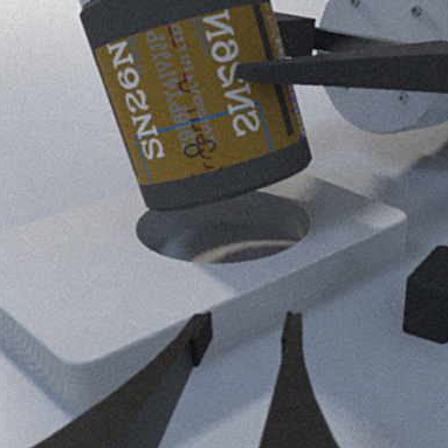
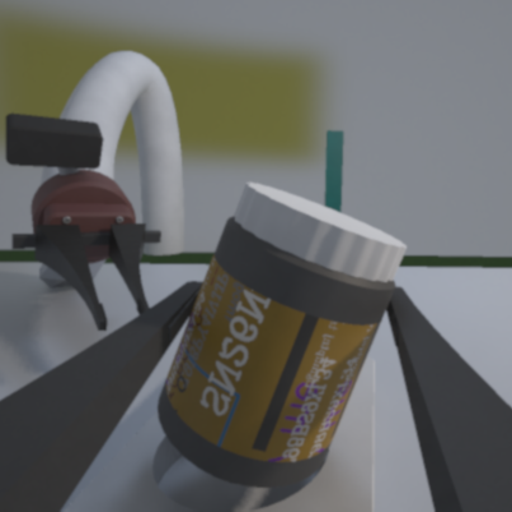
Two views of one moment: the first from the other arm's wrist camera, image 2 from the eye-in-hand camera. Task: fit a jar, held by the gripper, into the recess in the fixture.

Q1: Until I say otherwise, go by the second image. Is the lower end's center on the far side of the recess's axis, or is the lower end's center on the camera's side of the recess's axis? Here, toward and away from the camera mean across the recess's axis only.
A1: camera's side
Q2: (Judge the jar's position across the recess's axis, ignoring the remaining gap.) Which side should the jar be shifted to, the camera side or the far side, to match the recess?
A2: The far side, 6 mm.
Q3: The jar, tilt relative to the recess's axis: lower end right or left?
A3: left
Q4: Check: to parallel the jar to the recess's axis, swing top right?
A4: no
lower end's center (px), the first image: (230, 185)
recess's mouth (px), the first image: (224, 222)
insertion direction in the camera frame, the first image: [-0.02, 0.85, 0.53]
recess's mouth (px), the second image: (245, 444)
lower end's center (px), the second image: (245, 420)
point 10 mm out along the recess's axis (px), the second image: (245, 418)
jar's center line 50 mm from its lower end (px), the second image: (295, 295)
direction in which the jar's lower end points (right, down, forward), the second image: [-0.37, 0.93, 0.05]
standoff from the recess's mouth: 13 mm
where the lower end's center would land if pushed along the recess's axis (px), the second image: (244, 453)
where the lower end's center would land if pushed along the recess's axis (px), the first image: (232, 217)
